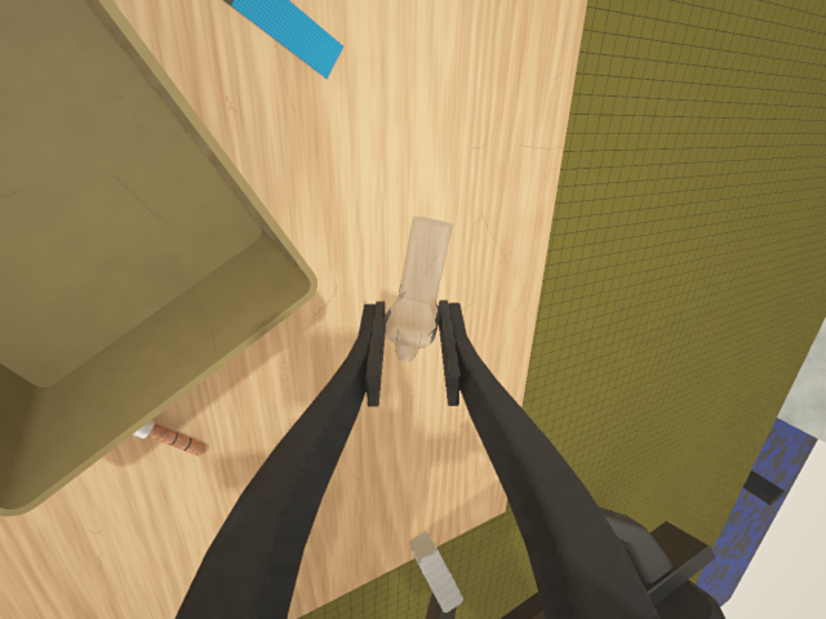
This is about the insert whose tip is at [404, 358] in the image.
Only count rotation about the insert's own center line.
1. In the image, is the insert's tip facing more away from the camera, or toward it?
Away

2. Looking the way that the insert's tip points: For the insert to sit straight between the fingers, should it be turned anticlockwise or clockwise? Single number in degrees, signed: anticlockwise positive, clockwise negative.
+9

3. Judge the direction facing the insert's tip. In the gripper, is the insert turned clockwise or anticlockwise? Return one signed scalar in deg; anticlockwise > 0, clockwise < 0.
+9
